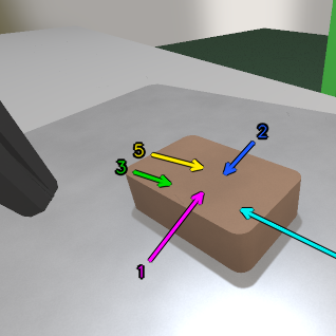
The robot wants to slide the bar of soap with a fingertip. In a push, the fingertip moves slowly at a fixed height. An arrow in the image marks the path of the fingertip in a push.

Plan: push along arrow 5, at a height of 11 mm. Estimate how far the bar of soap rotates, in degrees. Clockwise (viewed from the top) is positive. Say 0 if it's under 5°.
11
